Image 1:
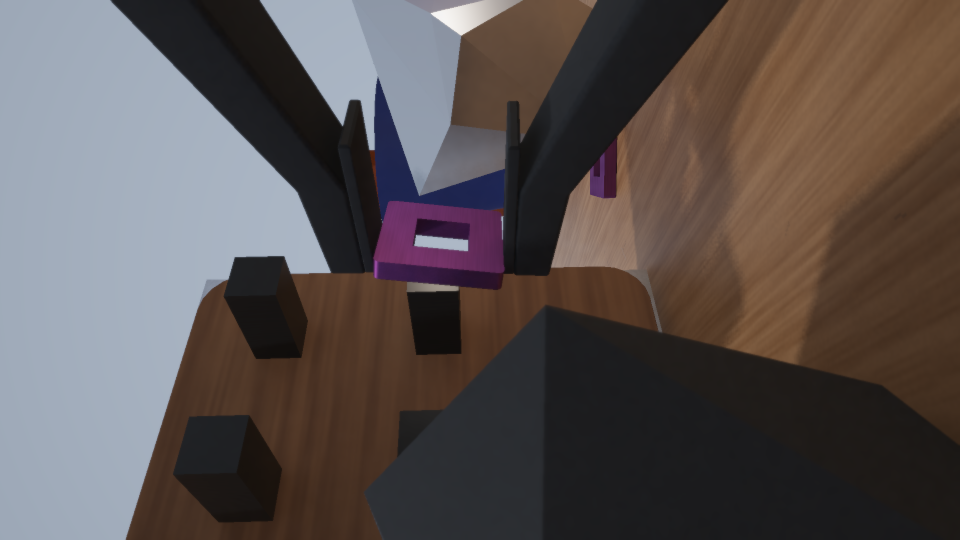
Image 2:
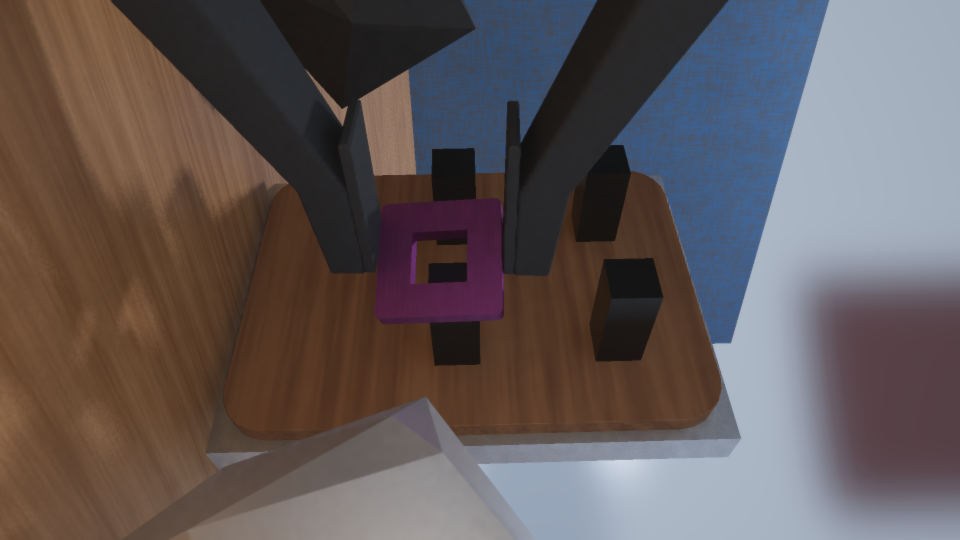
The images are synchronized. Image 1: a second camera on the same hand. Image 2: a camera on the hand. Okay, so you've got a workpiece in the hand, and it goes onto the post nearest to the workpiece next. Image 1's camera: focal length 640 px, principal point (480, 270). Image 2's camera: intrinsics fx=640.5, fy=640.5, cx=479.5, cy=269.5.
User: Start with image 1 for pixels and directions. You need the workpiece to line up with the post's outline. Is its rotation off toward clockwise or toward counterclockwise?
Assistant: It's off toward clockwise.
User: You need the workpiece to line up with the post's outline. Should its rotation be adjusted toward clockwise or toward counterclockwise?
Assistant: It should be adjusted toward counterclockwise.
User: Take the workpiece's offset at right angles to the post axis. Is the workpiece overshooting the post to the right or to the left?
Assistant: right
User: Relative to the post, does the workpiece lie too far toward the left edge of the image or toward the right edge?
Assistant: It lies too far toward the right edge.
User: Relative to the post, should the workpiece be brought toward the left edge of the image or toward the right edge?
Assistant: It should be brought toward the left edge.
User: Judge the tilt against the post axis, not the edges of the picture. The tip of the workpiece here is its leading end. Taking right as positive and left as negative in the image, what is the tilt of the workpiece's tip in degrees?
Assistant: -8.4°
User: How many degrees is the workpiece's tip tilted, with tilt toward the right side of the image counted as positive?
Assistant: -8.4°
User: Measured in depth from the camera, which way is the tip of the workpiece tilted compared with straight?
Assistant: Toward the camera
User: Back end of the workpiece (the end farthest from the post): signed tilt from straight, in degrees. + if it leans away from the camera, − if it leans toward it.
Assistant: 16.4°
